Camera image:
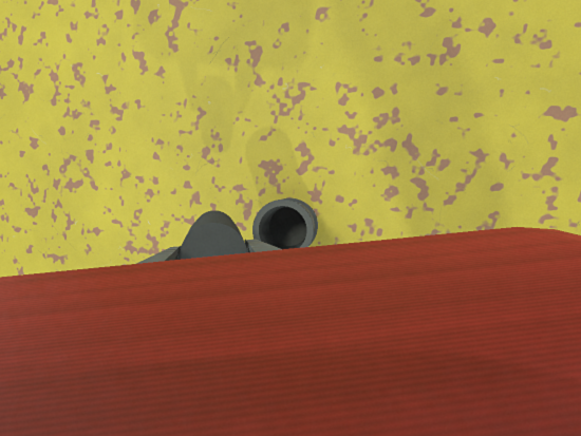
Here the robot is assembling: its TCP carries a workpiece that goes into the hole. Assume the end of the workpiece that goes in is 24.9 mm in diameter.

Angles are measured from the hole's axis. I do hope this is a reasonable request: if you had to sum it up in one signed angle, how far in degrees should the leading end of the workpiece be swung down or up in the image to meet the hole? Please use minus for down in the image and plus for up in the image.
-10°
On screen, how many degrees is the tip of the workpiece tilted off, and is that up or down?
10°, up
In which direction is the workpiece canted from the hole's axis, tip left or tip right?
Left
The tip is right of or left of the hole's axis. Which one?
Left
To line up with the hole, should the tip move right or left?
Right
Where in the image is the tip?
(214, 230)
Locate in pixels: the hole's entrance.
(282, 230)
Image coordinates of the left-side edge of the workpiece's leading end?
(193, 232)
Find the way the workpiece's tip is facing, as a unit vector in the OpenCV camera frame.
[-0.09, -0.28, 0.96]
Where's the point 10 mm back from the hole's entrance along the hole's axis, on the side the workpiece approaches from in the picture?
(280, 231)
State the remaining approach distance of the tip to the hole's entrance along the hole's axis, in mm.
Can't tell exactly from nearly end-on: probably 7 to 25 mm. A side view would settle it.
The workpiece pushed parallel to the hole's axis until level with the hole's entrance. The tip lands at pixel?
(222, 229)
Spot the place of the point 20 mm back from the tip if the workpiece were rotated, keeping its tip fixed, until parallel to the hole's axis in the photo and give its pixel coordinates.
(200, 233)
